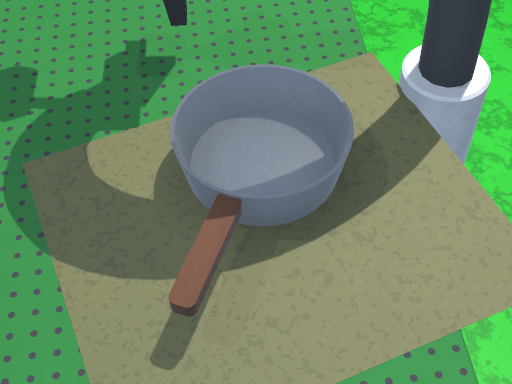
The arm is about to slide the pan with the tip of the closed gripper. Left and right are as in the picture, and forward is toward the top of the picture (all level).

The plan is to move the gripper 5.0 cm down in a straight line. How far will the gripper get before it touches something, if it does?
About 4.2 cm
